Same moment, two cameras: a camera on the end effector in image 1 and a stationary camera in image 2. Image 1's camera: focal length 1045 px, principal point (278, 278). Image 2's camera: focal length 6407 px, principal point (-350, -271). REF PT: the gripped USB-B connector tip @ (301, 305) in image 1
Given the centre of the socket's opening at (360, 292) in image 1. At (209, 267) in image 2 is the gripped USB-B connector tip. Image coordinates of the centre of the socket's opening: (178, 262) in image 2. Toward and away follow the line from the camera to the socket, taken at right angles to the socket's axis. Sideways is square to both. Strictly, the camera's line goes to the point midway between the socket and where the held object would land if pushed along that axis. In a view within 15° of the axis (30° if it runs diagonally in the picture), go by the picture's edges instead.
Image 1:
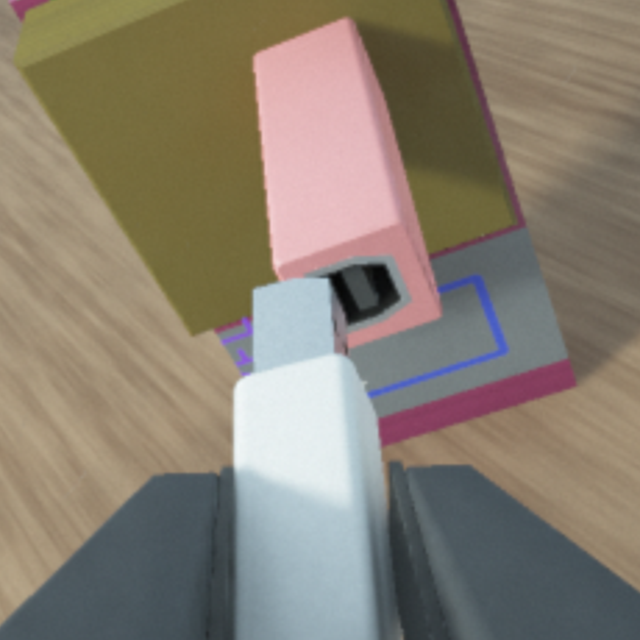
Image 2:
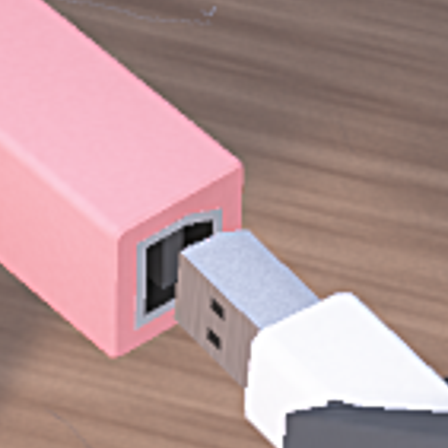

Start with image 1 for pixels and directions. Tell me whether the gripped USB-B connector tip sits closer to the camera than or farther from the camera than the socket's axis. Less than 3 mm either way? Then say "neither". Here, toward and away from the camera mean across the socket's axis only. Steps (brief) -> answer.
Image 1: tip at (301, 305), socket at (360, 292)
Image 2: tip at (209, 267), socket at (178, 262)
Let g be the gap along the axis, d the offset away from image 1's camera, and s the offset to the right in image 1
s ≈ -6.3 mm
In image 1 it looks 0.2 mm out along the axis: 0.67 g + 0.74 d + 0.03 s = 0.2
In image 2 it looks -1.3 mm across the axis (down is positive): 0.74 d - 0.67 s = -1.3
Solving: g = 8.8 mm, d = -7.5 mm
Answer: Closer

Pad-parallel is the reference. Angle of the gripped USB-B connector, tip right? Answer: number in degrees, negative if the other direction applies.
0

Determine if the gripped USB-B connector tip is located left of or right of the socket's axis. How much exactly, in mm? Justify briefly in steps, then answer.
Tip at (301, 305), socket at (360, 292)
Gap along the axis ≈ 8.8 mm
Pushed straight in, it lands at (295, 249)
Its miss has a component of 58.4 px left
Scale that way ≈ 9.26 px/mm
Offset = 58.4 / 9.26 = 6.3 mm
Answer: Left, 6.3 mm

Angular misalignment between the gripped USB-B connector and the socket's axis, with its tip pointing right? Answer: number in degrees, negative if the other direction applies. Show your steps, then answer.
Tip at (301, 305)
30 mm back along its center line: (316, 574)
If it were straight, that would be at (333, 562)
The difference has a component of 18.4 px left
At about 12.78 px/mm, that's 18.4 / 12.78 = 1.4 mm
Its tail end leans asin(1.4 / 30) = 3° that way, so its tip points right
Answer: 3

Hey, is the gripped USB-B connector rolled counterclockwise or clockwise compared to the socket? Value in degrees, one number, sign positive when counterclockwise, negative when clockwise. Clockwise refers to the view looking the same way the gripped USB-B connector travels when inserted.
-2

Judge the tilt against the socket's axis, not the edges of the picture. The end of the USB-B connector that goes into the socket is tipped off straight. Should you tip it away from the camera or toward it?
away

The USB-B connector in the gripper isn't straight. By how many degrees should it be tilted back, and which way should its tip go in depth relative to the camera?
3°, tip away from the camera
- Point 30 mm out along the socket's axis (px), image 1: (402, 515)
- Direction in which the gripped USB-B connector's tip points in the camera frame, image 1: [-0.02, -0.69, 0.73]
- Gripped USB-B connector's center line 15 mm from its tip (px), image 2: (318, 373)
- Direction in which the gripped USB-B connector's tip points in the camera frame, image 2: [-0.55, -0.54, 0.64]
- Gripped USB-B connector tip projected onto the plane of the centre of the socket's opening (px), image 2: (142, 211)
